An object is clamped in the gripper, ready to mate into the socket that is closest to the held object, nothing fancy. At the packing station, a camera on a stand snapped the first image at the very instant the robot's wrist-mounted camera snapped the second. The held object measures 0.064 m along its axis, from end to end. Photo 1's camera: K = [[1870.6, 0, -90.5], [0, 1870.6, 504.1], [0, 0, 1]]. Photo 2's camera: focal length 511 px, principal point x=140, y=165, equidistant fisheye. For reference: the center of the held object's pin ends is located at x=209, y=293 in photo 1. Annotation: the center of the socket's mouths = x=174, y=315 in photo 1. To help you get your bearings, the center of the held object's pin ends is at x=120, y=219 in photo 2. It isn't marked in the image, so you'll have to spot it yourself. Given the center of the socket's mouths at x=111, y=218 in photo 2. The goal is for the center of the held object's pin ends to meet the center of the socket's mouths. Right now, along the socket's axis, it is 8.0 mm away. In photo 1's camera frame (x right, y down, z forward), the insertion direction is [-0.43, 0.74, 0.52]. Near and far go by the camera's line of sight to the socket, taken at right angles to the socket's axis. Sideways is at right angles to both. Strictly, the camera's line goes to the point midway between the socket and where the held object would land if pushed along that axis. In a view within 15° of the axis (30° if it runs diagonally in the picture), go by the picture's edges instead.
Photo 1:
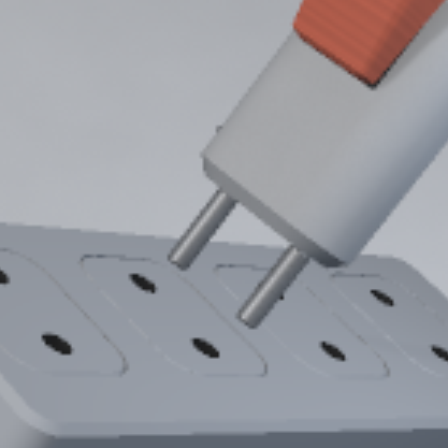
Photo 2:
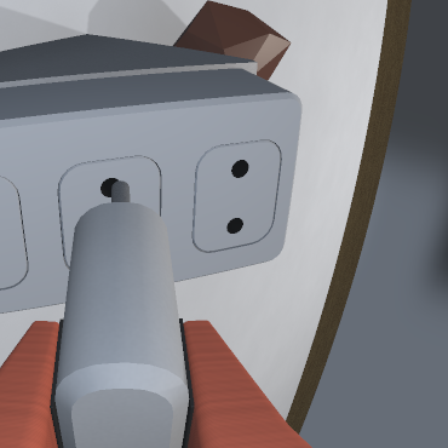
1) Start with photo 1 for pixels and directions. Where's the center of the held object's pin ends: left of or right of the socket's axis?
Right

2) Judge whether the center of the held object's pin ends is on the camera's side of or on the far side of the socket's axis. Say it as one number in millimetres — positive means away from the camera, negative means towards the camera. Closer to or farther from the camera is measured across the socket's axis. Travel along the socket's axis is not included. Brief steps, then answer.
Photo 1: tip at x=209, y=293, socket at x=174, y=315
Photo 2: tip at x=120, y=219, socket at x=111, y=218
Let g be the gap along the axis, d the offset away from photo 1's camera, and s the offset to the right in photo 1
s ≈ 3.3 mm
In photo 1 it looks 6.5 mm out along the axis: 0.93 g + 0.37 d = 6.5
In photo 2 it looks 1.9 mm across the axis (right is positive): -0.98 d - 0.19 s = 1.9
Solving: g = 8.0 mm, d = -2.6 mm
Answer: -2.6

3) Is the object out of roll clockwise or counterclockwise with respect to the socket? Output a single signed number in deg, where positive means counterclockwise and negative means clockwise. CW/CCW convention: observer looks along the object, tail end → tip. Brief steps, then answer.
Across its tip, its midline runs from x=168, y=258 to x=252, y=329
Matched to the socket, that would run from x=168, y=258 to x=252, y=330
So it's rolled about 1° clockwise
Answer: -1

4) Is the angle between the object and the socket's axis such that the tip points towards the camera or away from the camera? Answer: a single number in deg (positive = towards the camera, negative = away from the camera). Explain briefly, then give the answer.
If it were straight, the object would be seen about 69° from end-on
It's seen about 85° from end-on
Its tail end leans 85 - 69 = 16° away from the camera, so its tip points towards the camera
Answer: 16

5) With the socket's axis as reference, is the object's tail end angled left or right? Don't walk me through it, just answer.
Right

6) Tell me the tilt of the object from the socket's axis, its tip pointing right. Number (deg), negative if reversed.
-5

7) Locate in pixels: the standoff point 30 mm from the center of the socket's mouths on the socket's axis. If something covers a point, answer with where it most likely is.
x=261, y=176

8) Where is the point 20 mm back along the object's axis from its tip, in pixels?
x=280, y=201

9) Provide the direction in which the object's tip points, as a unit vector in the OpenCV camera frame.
[-0.57, 0.77, 0.27]

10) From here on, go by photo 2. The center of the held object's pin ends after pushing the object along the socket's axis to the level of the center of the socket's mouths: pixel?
x=112, y=205

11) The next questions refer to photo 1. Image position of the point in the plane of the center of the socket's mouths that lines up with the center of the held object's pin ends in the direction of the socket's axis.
x=186, y=329
